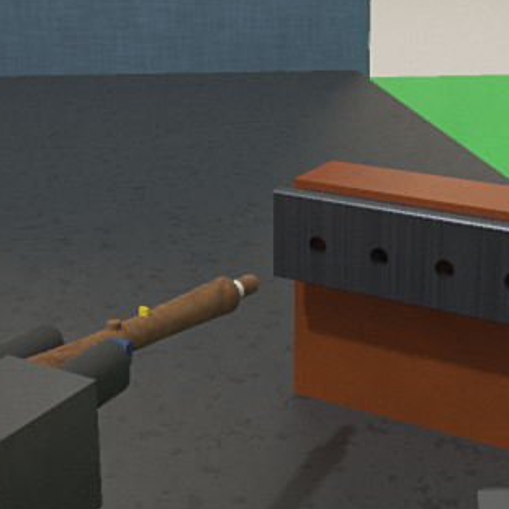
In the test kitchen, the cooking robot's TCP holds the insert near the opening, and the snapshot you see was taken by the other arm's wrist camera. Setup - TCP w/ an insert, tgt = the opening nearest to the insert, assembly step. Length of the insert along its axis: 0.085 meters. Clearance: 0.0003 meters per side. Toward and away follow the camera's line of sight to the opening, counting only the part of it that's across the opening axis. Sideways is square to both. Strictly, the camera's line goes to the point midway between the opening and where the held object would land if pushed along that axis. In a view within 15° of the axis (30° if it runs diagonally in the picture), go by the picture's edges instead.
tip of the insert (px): (253, 282)
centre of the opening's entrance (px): (317, 245)
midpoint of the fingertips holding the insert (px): (84, 354)
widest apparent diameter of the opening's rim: 20 px
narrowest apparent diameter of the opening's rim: 16 px
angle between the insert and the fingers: 7 degrees
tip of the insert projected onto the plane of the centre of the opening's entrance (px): (306, 248)
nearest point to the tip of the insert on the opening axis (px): (265, 279)
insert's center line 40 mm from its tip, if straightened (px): (139, 355)
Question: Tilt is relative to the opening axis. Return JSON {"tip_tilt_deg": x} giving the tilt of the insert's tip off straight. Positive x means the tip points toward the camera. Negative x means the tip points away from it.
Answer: {"tip_tilt_deg": -5}
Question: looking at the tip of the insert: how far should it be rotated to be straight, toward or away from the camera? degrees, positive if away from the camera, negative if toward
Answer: -5°
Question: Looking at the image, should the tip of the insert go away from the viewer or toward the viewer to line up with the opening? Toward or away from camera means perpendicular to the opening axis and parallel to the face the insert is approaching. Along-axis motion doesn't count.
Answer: toward
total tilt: 7 degrees
